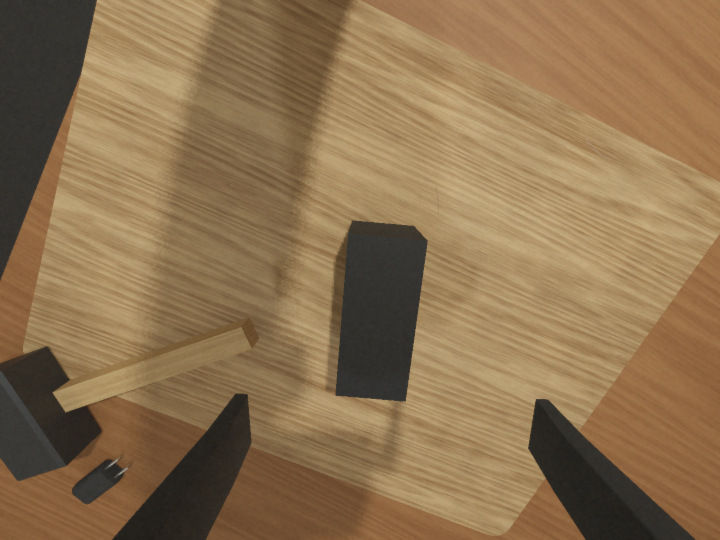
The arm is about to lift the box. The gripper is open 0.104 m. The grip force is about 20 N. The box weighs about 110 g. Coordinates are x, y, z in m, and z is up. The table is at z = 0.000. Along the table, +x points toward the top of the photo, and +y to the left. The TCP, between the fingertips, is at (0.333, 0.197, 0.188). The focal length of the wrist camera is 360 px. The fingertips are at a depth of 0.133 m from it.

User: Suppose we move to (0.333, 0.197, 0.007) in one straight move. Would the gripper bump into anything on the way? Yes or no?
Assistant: No

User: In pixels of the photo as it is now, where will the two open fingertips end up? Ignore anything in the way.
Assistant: (315, 280) and (437, 281)

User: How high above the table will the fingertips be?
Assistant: 0.007 m
